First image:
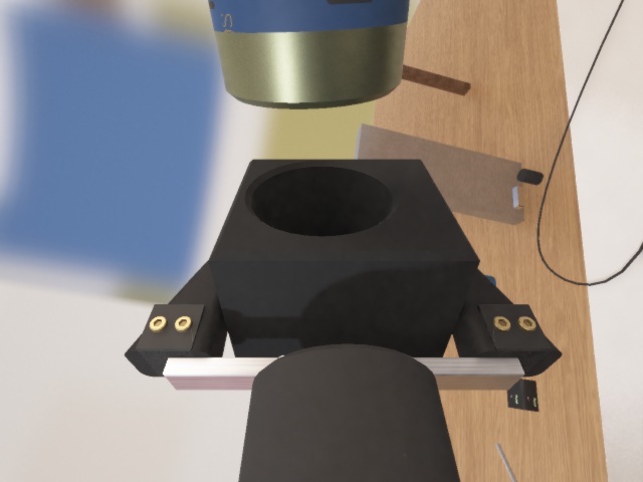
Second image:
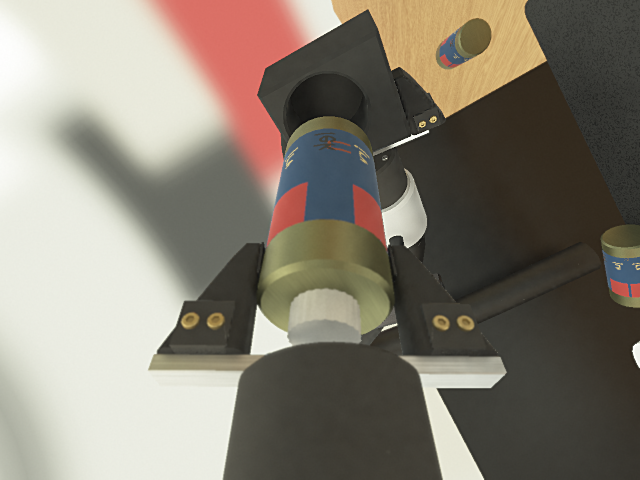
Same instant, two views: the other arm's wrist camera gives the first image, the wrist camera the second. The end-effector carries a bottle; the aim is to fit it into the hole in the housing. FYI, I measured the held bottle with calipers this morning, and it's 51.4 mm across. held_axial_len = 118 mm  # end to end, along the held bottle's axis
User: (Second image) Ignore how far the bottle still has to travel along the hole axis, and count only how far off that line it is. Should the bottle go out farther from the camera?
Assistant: No
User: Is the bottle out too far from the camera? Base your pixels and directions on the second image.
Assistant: Yes
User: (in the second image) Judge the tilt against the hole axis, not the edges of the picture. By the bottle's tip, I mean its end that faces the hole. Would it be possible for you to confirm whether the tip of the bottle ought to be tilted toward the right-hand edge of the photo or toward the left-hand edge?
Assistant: It ought to be tilted toward the left-hand edge.
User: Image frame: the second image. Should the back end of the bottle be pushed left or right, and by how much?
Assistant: Right, 2°
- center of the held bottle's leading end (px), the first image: (313, 88)
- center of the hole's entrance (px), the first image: (322, 191)
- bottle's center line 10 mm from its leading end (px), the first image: (311, 49)
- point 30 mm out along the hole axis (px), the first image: (322, 110)
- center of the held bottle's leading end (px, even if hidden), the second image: (328, 157)
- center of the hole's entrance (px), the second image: (327, 118)
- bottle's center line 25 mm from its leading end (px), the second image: (328, 181)
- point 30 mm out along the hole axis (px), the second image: (328, 141)
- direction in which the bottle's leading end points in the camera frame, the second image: [0.03, -0.72, 0.69]
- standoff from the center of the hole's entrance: 37.8 mm
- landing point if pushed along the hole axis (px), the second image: (327, 127)
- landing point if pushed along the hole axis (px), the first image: (315, 198)
